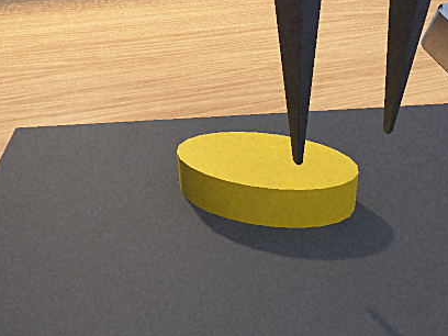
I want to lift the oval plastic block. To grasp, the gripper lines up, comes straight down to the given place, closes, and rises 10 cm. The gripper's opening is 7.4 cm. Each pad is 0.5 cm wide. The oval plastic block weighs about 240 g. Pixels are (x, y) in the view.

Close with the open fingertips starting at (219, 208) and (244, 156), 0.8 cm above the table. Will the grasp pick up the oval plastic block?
Yes.
